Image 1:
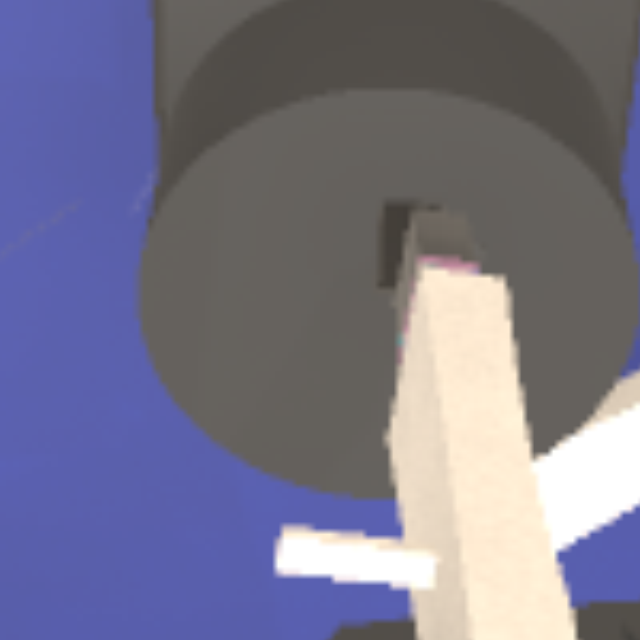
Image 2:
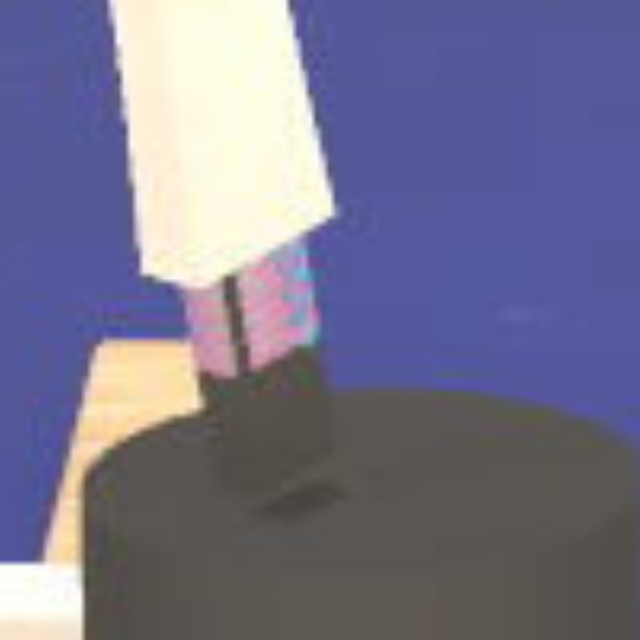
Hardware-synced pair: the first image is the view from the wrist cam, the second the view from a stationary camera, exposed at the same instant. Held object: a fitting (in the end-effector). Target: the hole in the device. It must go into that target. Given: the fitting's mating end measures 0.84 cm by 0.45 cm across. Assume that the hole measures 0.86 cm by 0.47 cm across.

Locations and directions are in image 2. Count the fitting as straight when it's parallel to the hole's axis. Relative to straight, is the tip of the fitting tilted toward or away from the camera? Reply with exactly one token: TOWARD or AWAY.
AWAY
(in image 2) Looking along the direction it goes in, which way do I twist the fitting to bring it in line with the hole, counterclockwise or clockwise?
Twist it 7.1° counterclockwise.
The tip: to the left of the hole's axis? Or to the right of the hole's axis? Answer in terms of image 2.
Left
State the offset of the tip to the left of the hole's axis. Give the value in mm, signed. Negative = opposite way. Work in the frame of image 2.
1.7
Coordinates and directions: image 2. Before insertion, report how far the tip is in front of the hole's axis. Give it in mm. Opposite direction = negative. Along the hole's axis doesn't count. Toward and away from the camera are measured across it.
-0.5
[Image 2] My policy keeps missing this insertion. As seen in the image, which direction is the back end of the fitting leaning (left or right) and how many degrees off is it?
Left, 7.9 degrees
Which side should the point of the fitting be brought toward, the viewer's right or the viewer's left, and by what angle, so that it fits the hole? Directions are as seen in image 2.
The viewer's left, 7.9°
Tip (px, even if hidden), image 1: (430, 256)
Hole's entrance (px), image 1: (409, 249)
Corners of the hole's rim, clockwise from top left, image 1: (383, 203), (441, 206), (434, 293), (378, 290)
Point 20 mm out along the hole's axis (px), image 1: (411, 398)
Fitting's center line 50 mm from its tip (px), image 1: (481, 605)
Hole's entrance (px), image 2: (301, 497)
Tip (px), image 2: (277, 470)
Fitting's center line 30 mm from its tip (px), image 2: (216, 106)
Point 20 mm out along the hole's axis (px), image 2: (298, 242)
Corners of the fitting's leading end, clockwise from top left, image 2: (219, 487), (295, 442), (335, 453), (259, 499)
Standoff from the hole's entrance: 2.1 mm
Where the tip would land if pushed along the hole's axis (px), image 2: (277, 496)
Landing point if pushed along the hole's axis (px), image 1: (429, 242)
